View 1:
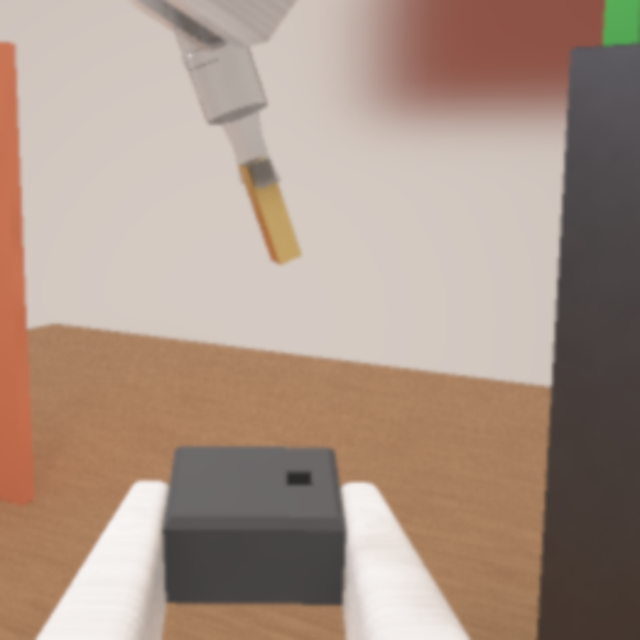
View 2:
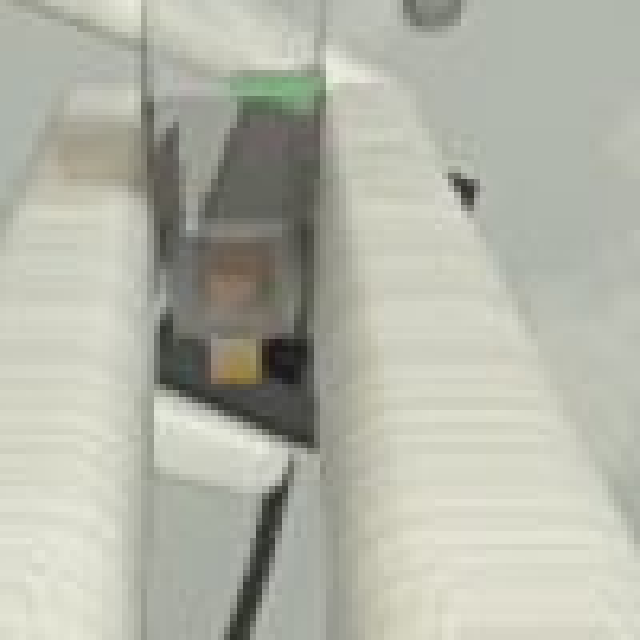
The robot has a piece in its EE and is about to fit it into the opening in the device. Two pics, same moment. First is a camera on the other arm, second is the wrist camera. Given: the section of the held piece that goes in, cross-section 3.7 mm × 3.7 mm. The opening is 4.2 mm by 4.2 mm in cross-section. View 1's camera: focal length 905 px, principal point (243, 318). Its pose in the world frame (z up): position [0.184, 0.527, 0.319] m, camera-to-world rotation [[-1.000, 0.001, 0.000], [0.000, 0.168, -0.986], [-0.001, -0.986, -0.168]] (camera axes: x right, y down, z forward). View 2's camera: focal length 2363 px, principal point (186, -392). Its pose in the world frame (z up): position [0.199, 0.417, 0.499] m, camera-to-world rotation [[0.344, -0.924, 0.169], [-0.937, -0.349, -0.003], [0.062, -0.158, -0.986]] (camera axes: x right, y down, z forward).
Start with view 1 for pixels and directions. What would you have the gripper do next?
Tilt the piece's rear end 19° right, pivoting on its leading end. Twist it 23° clockwise, as seen from its rear end. Shift the piece 2.8 mm right. Then push it straight in.
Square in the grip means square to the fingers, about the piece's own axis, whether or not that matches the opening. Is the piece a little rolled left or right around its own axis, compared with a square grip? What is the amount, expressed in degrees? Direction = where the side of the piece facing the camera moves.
Unclear from this view: somewhere between 6° left and 32° right. I'd look again from closer, or from another side.
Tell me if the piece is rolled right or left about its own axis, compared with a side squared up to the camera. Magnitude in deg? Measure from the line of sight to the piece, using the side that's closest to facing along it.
Can't tell exactly from this view: somewhere between 4° left and 42° right. A closer look or another angle would help.
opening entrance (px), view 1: (299, 478)
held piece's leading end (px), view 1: (286, 258)
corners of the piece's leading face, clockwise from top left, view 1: (271, 261), (292, 251), (302, 255), (280, 266)
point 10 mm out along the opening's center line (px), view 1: (300, 425)
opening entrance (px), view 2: (281, 358)
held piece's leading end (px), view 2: (234, 358)
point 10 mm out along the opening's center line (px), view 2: (269, 366)
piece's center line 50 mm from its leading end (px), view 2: (233, 158)
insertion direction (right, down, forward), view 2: [0.16, 0.23, 0.96]
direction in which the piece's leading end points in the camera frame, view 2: [0.02, 0.52, 0.86]
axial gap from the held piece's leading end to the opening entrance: 38.8 mm
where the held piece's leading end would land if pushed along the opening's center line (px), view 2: (290, 329)
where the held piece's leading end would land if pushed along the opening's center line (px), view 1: (282, 478)
